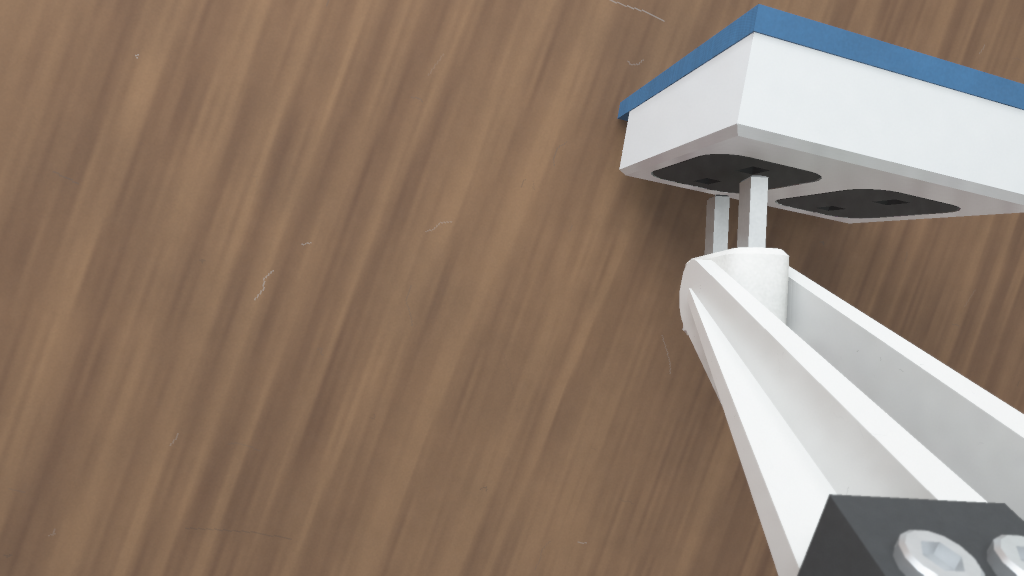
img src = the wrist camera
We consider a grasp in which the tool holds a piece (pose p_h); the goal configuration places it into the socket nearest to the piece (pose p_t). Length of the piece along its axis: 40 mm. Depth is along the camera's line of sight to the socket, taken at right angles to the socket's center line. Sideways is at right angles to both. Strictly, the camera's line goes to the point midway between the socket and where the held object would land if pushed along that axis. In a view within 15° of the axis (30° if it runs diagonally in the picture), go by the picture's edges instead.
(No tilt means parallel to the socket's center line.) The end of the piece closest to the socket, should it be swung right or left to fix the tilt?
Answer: It should be swung right.

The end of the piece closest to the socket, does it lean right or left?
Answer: It leans left.

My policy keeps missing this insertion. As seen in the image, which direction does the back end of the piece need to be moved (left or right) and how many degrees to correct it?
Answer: Left, 8 degrees

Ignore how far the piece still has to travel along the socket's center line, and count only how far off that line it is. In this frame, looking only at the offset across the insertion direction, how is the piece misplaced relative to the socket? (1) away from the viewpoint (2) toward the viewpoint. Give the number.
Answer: 2

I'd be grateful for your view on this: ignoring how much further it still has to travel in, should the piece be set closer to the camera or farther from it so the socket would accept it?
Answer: farther

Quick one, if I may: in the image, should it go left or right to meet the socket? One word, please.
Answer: left

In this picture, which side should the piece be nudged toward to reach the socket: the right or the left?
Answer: It should be nudged toward the left.
